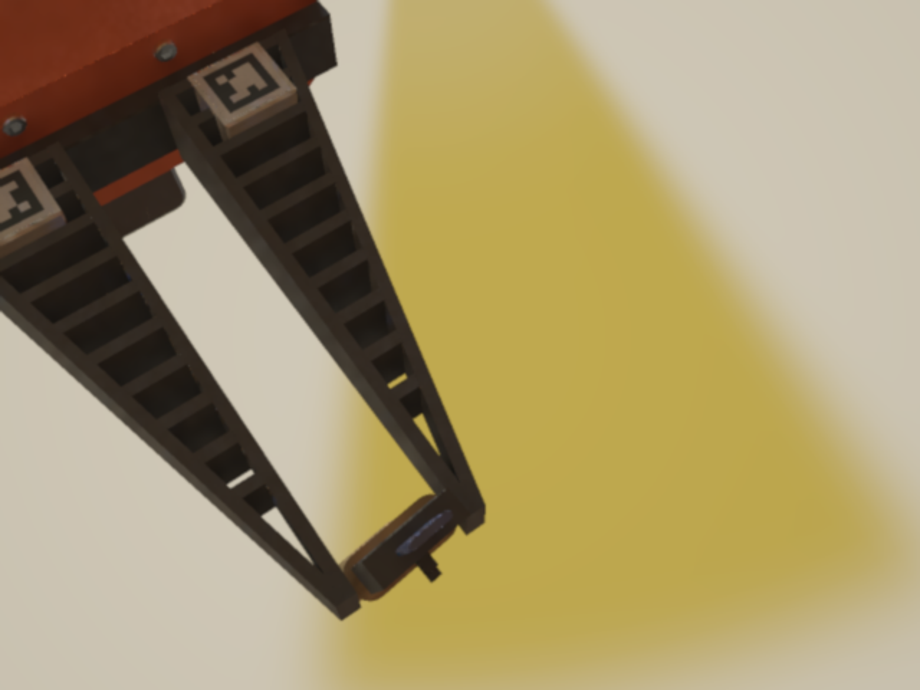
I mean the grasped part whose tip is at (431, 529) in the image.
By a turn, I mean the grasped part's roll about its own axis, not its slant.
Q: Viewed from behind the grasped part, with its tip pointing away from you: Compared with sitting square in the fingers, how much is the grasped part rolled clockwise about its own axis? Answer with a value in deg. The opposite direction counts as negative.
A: 6.7
